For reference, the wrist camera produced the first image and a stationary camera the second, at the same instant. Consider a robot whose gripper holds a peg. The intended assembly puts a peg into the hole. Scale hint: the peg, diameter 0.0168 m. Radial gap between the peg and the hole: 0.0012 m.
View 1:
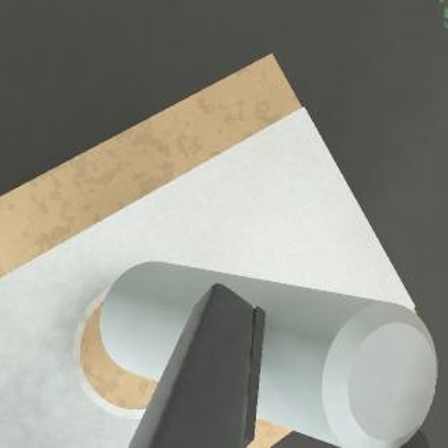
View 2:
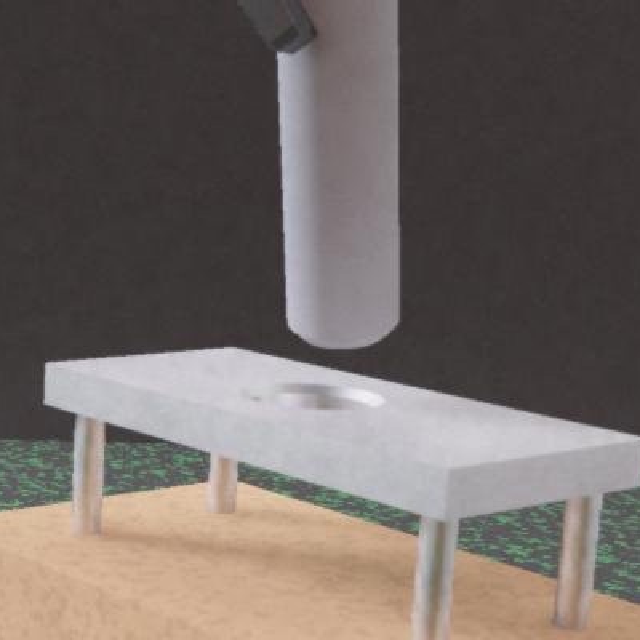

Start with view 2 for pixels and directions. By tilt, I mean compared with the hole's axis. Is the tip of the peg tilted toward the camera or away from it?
away

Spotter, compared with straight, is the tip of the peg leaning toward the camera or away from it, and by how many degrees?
Away from the camera, 16°

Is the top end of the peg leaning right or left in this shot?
Left.

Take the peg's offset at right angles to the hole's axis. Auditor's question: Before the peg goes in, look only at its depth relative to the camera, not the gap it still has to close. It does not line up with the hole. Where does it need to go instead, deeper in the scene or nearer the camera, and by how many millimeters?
Nearer the camera, 3 mm

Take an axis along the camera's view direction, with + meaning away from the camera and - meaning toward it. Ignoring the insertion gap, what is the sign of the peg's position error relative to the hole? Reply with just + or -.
+

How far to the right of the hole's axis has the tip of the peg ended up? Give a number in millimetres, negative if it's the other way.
4

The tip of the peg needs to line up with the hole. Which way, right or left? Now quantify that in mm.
left, 4 mm

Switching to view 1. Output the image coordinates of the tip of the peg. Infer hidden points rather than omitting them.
(144, 315)

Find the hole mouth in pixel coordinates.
(142, 347)

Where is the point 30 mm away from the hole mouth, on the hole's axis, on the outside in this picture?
(195, 346)

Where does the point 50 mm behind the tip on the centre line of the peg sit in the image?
(344, 368)

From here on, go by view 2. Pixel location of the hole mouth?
(312, 395)

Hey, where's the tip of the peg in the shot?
(343, 331)

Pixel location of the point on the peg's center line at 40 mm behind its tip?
(338, 73)

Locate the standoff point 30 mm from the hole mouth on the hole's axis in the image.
(325, 197)

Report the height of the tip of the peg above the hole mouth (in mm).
10 mm

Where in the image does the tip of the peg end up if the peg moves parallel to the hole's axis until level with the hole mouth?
(339, 394)

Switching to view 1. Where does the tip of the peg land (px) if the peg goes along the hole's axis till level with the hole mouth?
(130, 317)

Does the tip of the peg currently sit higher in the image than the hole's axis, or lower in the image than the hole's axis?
higher

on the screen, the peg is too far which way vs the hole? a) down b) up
b
